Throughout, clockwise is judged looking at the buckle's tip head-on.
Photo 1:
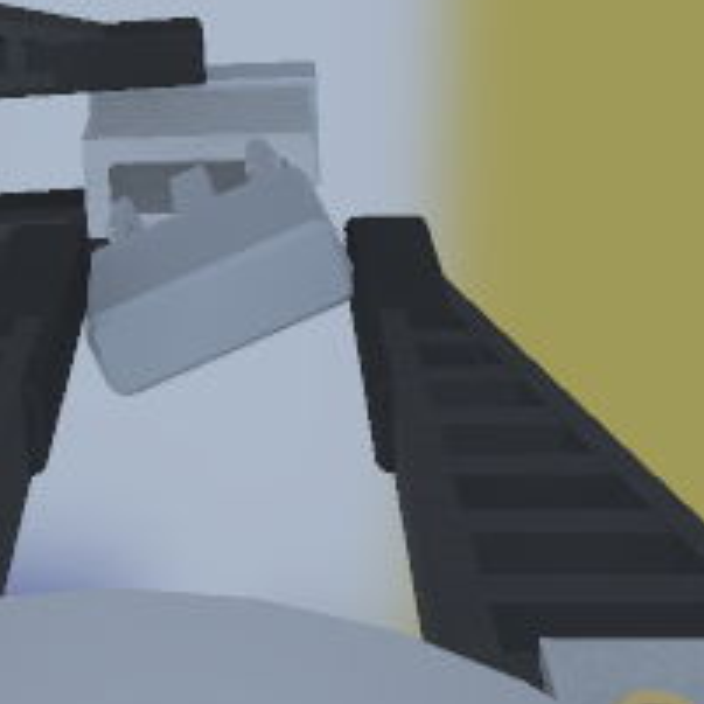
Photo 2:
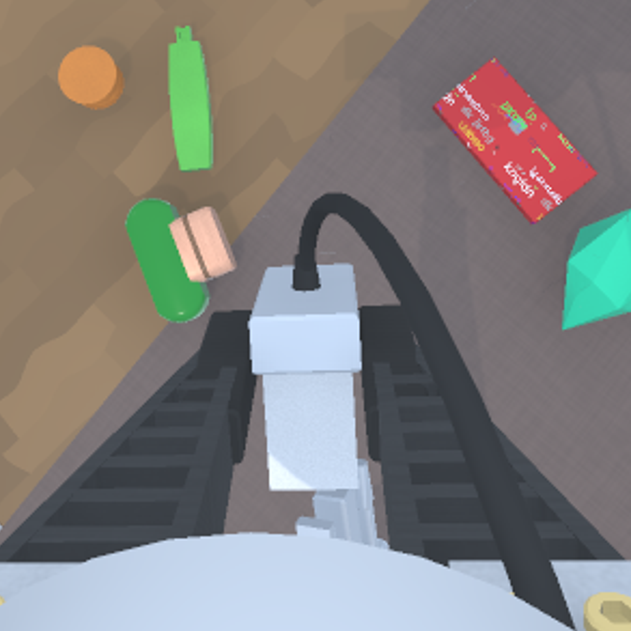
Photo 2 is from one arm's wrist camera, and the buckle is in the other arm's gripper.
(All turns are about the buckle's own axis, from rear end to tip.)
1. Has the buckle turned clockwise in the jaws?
Yes
